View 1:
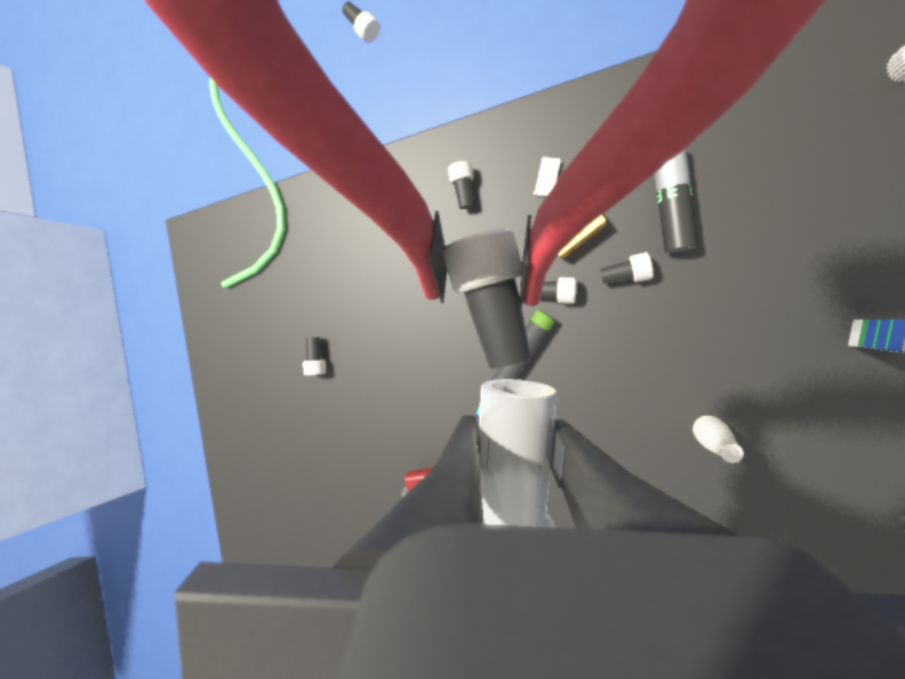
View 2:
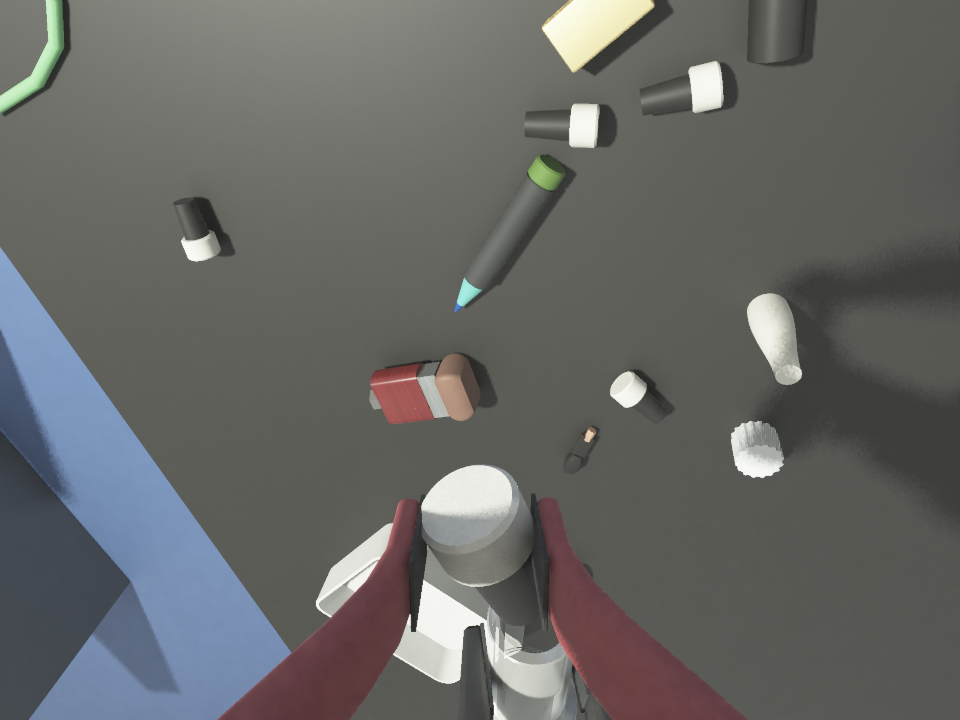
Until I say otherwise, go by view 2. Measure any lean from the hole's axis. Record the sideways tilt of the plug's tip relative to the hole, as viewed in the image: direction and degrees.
Right, 19°

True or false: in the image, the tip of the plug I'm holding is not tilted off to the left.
True

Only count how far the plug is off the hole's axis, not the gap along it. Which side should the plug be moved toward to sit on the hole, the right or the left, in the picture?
right

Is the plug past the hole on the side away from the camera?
Yes

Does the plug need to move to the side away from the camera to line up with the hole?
No
